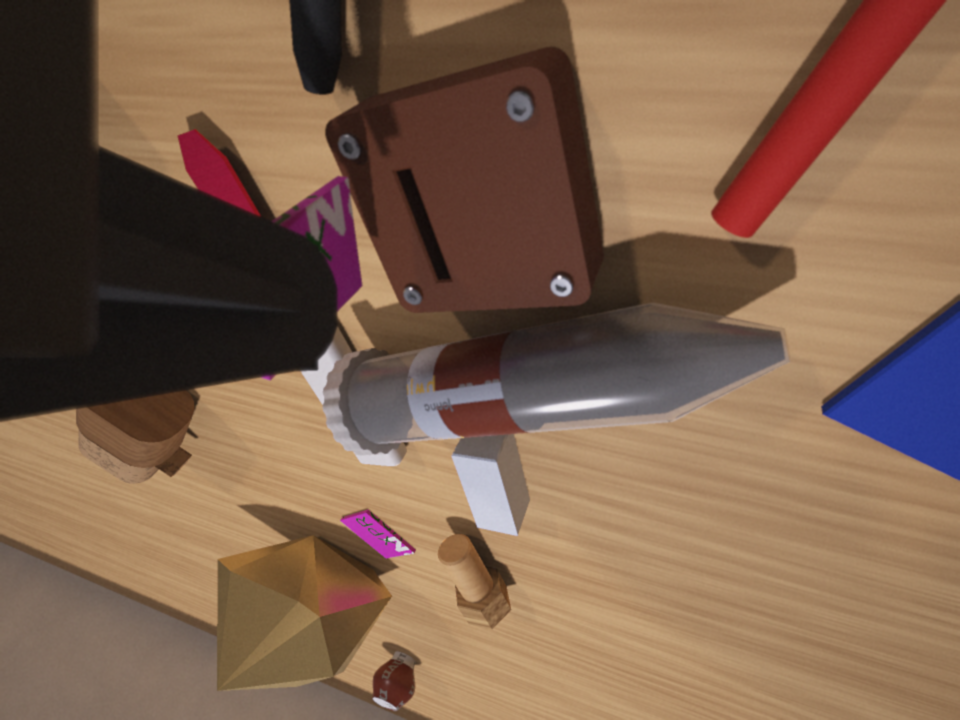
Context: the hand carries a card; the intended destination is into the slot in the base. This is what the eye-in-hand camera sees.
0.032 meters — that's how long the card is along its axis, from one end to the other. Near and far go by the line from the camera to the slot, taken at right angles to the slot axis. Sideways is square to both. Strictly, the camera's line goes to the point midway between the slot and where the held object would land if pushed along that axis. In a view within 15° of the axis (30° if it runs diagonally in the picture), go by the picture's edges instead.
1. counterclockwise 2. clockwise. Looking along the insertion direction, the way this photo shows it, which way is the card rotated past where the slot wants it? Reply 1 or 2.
2

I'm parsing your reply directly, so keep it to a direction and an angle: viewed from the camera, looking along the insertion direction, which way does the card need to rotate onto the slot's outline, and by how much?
counterclockwise 19°

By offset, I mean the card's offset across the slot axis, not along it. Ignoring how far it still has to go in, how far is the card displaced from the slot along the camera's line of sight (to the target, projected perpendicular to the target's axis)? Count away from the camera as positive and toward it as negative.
+6.0 mm

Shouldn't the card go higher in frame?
No

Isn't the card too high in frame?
Yes

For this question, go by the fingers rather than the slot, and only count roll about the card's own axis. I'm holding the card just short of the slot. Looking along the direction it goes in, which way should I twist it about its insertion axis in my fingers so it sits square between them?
Counterclockwise

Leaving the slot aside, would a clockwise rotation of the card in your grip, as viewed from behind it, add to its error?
Yes
